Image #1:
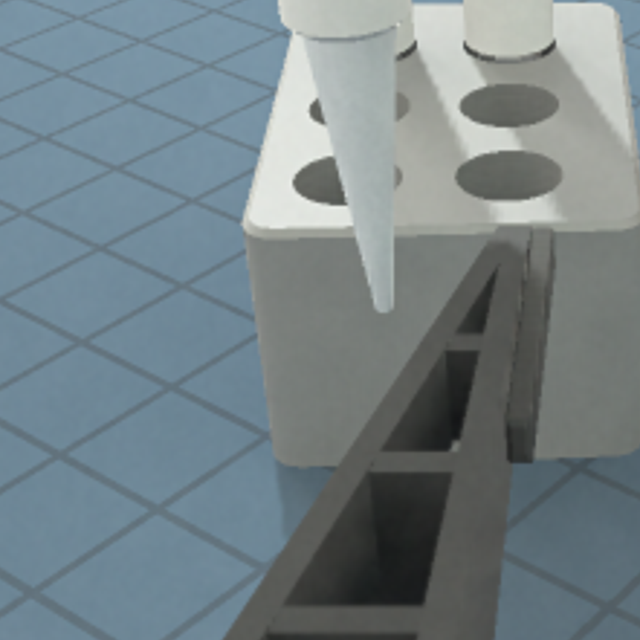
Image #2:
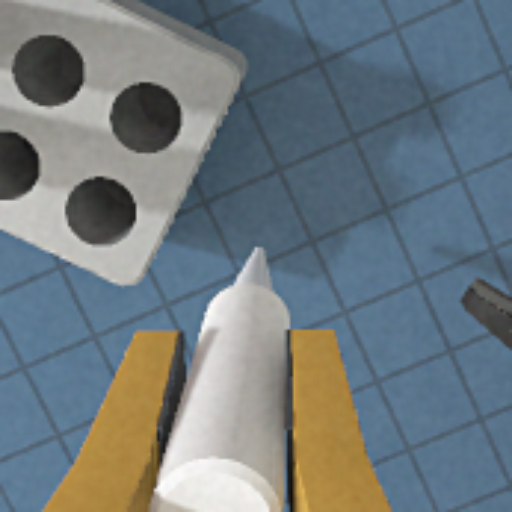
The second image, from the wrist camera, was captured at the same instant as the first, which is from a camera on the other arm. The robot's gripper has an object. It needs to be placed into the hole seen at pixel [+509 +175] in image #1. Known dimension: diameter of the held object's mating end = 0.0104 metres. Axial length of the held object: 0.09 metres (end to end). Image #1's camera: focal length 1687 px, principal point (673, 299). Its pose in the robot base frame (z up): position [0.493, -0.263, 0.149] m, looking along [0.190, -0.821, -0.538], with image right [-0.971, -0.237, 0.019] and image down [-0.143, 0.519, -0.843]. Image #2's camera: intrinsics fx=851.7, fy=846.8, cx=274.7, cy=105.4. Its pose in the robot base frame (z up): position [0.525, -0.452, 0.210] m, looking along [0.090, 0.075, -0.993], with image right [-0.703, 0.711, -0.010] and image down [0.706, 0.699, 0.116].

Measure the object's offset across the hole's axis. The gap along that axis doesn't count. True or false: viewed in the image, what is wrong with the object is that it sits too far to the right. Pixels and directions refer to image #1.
False
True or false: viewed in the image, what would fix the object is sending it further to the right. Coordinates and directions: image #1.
True
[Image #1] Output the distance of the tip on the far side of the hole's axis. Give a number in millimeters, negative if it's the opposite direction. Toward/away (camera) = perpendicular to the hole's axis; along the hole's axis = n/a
-32.0
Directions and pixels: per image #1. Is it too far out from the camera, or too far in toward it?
Too far in toward the camera, 32.0 mm.
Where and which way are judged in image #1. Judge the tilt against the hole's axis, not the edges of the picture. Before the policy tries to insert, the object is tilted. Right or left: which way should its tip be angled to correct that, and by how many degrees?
Left, 2 degrees
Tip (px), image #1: (384, 307)
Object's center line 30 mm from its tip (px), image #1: (355, 78)
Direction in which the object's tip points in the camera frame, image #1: [0.02, 0.85, 0.53]
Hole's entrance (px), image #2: (146, 118)
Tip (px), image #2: (259, 251)
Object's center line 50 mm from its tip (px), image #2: (242, 357)
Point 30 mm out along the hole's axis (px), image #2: (117, 141)
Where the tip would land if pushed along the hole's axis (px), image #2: (259, 251)
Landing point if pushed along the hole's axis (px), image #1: (384, 309)
